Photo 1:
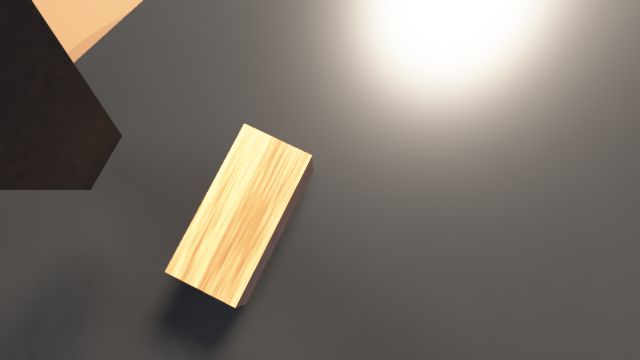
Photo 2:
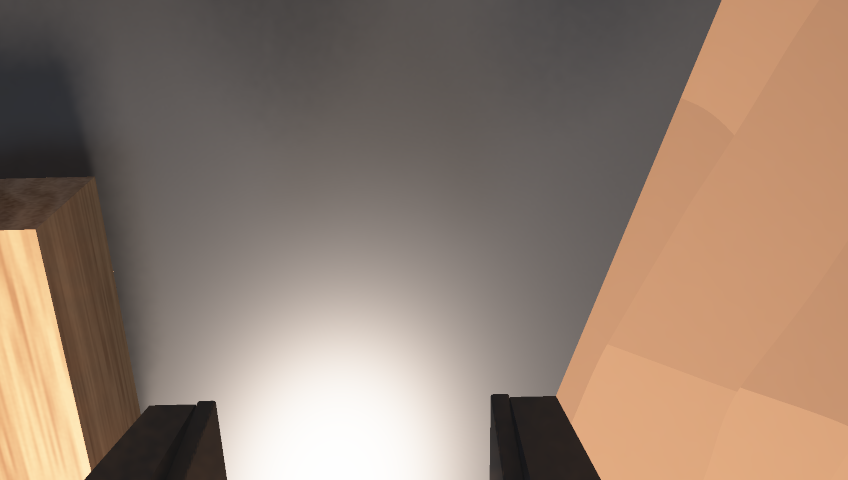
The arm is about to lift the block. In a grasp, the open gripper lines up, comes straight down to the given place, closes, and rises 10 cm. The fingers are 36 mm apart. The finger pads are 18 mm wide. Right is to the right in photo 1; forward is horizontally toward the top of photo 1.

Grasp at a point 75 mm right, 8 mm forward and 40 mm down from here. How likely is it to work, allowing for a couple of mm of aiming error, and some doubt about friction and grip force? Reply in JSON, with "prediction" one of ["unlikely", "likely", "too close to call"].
{"prediction": "too close to call"}
